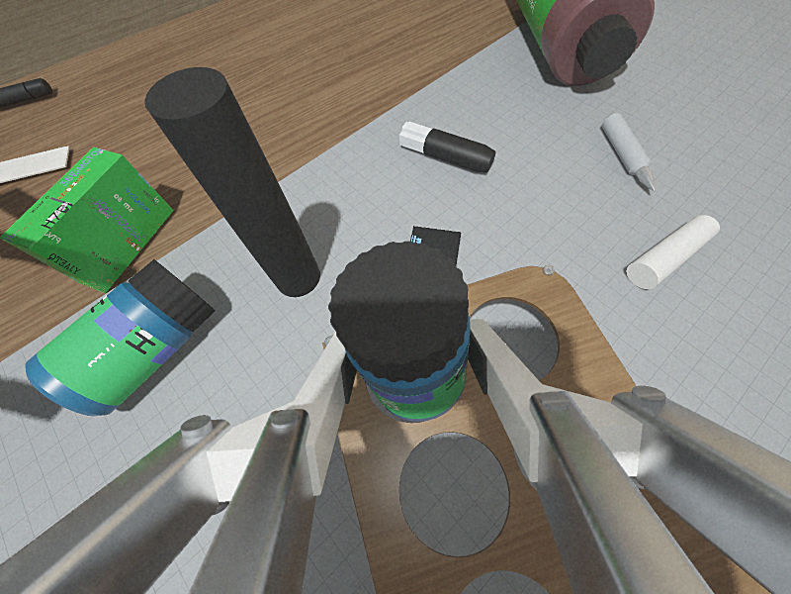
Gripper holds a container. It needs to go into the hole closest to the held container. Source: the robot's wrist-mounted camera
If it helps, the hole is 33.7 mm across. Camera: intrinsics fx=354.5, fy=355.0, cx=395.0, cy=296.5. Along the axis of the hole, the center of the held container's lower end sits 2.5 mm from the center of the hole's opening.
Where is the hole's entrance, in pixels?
(411, 372)

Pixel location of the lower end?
(418, 374)

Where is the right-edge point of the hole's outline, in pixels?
(459, 372)

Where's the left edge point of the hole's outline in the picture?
(364, 373)

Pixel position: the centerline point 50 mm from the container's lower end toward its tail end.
(399, 305)

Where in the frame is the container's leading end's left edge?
(379, 376)

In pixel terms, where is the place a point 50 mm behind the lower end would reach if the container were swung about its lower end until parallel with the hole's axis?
(419, 316)

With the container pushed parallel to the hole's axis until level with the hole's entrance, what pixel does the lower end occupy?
(418, 376)

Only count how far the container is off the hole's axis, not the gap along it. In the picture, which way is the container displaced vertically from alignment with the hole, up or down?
Down

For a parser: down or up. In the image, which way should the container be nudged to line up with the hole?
up

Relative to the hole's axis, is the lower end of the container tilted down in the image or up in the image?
down

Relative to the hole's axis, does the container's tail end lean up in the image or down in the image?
up

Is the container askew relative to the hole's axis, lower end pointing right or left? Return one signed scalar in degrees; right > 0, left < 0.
5

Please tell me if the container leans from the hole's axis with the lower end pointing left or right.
right
